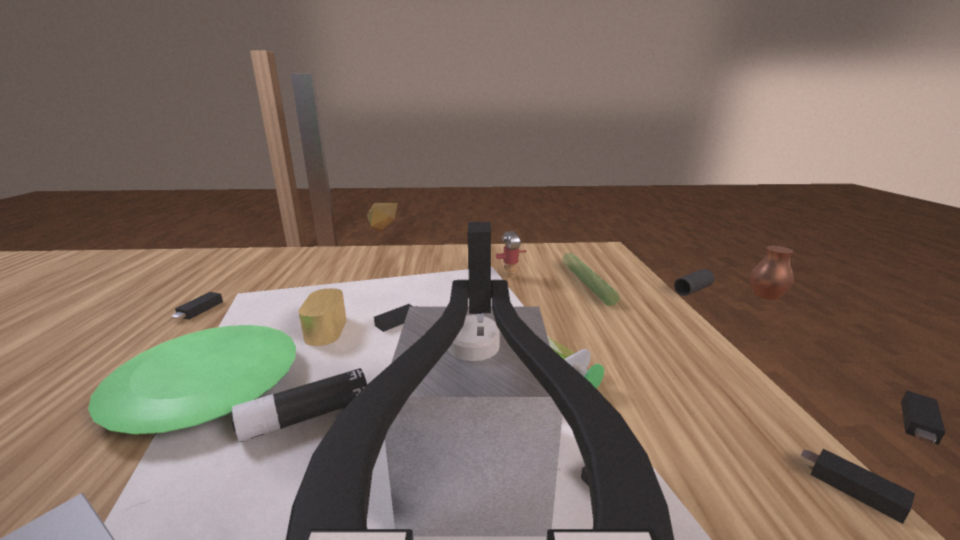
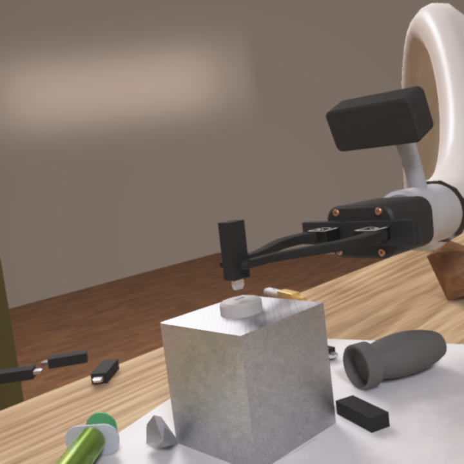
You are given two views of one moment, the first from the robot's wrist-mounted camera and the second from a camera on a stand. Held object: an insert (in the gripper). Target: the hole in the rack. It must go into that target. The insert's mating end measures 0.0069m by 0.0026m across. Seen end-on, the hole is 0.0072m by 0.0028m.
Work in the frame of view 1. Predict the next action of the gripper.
It's lined up and straight, so guide it straight in.

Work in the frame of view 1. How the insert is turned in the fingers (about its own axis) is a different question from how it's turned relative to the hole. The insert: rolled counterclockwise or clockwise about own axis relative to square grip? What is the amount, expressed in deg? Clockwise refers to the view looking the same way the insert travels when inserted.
0°
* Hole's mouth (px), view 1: (480, 331)
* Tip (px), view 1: (480, 319)
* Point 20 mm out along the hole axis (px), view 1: (480, 285)
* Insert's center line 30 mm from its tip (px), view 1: (479, 246)
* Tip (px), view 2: (238, 289)
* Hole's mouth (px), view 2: (239, 298)
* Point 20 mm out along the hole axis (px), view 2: (235, 262)
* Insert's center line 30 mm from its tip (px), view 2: (232, 235)
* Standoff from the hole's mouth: 0.52 cm
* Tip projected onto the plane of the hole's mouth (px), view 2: (239, 298)
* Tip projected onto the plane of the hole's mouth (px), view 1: (480, 331)
